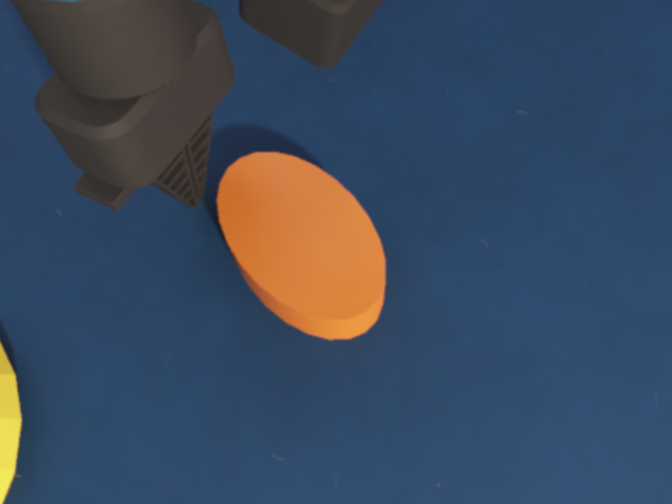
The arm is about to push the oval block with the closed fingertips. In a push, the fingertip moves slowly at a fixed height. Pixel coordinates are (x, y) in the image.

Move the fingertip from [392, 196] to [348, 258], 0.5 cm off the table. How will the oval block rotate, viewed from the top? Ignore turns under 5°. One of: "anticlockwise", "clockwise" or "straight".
clockwise

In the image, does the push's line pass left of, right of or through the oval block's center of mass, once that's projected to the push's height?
Right of it

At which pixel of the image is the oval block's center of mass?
[301, 242]

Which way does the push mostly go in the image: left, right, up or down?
down
